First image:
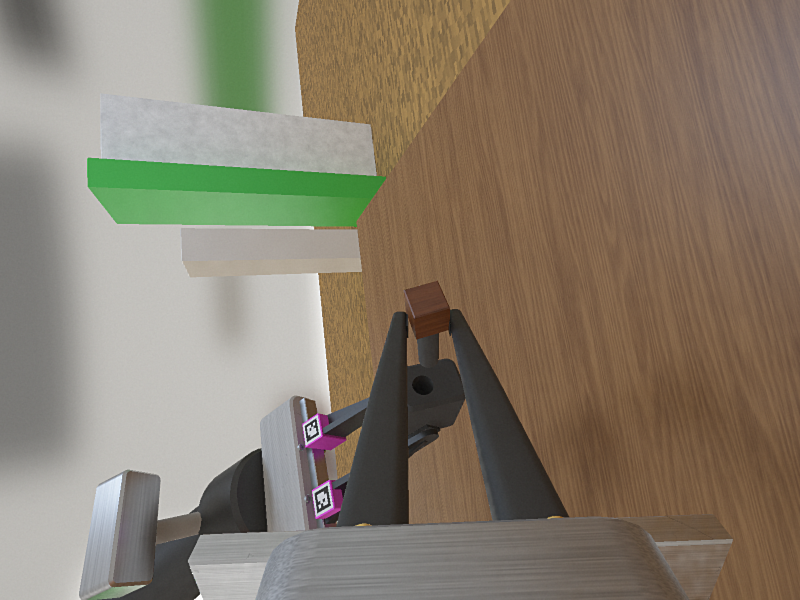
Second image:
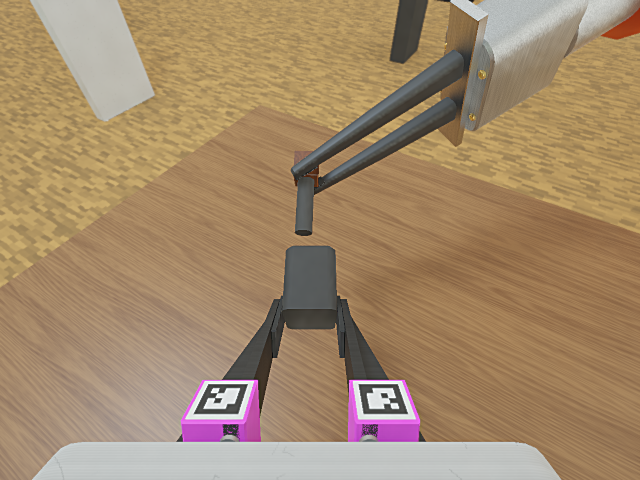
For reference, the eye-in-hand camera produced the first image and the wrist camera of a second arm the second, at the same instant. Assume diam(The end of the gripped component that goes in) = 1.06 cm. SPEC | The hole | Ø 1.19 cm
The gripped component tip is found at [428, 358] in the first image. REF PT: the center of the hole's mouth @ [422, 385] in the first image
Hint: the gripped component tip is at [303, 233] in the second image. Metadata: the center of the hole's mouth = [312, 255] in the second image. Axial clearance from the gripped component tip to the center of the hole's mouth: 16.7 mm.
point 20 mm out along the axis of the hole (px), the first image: [428, 365]
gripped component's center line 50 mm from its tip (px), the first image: [426, 303]
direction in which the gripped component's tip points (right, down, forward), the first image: [0.05, 0.59, 0.80]
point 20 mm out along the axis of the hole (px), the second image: [313, 226]
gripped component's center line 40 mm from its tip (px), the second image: [306, 175]
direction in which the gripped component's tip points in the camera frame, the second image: [-0.03, 0.94, -0.34]
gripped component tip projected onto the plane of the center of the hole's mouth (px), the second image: [302, 257]
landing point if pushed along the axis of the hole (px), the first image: [424, 374]
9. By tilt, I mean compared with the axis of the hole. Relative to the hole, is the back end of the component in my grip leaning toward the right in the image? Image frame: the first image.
No
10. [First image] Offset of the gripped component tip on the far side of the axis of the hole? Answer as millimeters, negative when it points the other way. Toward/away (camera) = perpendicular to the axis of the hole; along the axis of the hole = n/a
6
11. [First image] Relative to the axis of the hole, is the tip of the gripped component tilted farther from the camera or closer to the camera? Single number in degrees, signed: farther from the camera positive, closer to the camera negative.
7
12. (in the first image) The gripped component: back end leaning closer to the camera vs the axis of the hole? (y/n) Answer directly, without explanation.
yes
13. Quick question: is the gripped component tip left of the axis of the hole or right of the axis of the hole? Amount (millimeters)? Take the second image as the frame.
left, 6 mm
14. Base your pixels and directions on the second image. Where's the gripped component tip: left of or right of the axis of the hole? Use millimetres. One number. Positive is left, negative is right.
6
